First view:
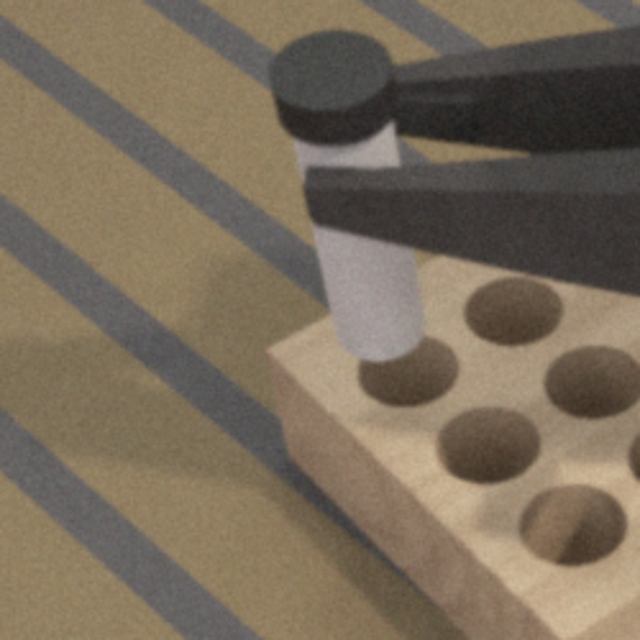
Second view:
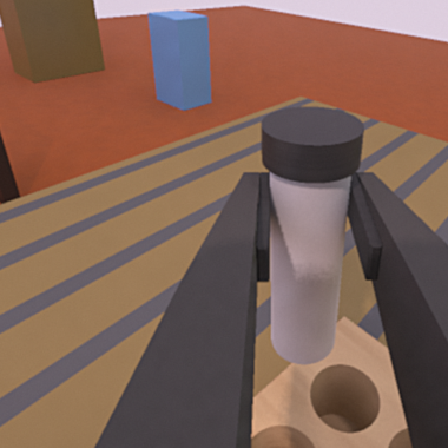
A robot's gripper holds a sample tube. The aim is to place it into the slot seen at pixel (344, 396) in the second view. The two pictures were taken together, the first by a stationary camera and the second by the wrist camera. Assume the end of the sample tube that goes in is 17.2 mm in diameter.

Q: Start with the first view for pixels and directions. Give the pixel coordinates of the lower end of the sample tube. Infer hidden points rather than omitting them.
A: (381, 331)
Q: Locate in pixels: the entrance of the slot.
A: (408, 370)
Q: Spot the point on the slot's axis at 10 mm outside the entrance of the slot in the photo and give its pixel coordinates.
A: (403, 335)
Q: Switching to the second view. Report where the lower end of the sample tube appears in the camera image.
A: (303, 338)
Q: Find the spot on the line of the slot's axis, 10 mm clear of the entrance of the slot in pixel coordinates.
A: (348, 375)
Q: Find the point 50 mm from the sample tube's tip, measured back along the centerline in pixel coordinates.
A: (310, 177)
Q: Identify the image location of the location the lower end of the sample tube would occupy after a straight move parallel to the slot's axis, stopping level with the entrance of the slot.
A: (297, 395)
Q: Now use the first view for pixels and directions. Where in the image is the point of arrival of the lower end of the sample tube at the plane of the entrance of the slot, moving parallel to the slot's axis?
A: (396, 421)
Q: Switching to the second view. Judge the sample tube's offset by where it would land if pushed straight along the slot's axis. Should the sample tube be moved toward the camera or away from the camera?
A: away from the camera
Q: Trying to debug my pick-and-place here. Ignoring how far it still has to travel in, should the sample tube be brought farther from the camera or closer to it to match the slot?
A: Farther
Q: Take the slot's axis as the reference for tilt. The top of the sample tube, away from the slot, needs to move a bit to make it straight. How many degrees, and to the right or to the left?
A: 2° to the right
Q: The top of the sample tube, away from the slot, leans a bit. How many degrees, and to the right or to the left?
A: 2° to the left
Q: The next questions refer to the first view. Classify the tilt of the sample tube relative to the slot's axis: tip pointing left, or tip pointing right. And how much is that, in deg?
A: Right, 1 degree
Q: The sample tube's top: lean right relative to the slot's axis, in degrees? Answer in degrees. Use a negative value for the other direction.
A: -1
